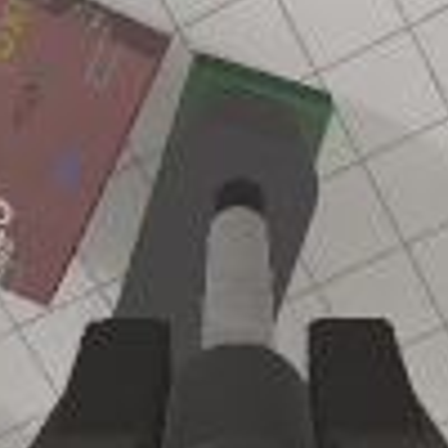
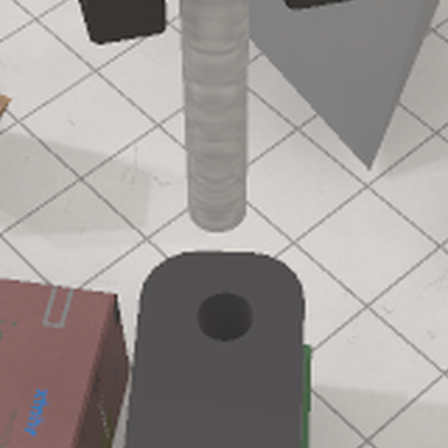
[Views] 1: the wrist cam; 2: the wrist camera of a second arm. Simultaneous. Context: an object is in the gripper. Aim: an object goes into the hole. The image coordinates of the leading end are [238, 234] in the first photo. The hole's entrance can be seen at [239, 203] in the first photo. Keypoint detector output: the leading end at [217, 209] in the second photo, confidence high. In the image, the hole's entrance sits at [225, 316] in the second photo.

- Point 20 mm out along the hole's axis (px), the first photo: [234, 248]
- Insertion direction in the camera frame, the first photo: [0.03, -0.25, 0.97]
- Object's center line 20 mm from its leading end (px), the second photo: [215, 112]
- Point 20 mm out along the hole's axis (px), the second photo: [219, 239]
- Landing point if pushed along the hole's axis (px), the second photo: [223, 299]
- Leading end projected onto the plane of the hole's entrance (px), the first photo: [242, 184]
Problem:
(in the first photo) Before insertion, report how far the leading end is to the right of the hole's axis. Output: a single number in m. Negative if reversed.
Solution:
0.000
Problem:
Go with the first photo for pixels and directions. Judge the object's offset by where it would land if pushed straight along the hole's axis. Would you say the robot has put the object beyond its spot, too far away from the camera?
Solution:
No
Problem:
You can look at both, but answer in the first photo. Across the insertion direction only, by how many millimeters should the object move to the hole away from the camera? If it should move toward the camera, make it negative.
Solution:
+3 mm
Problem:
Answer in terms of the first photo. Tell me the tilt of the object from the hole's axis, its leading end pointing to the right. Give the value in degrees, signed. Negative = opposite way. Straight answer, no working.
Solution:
-2
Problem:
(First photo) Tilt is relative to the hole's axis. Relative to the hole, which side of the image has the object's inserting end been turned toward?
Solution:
Left
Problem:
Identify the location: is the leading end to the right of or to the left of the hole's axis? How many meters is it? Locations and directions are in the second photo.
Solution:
0.000 m
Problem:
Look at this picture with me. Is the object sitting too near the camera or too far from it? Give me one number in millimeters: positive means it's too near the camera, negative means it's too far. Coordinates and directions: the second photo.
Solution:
-3 mm
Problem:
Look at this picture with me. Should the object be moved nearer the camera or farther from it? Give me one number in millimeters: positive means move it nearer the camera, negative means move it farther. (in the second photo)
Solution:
+3 mm
